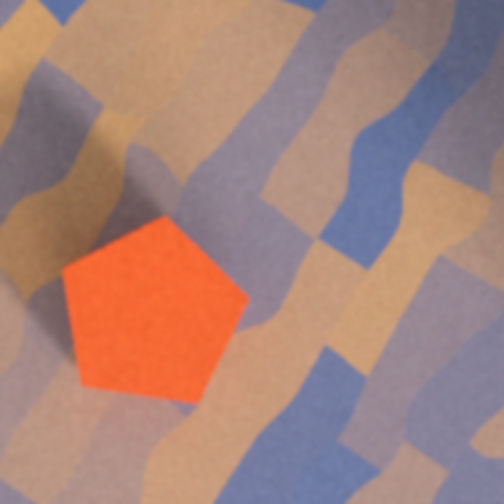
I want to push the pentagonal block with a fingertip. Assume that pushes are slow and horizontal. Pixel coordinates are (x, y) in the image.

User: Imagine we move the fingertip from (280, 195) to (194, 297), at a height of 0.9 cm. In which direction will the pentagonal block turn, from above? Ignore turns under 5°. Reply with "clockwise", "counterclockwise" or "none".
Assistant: clockwise
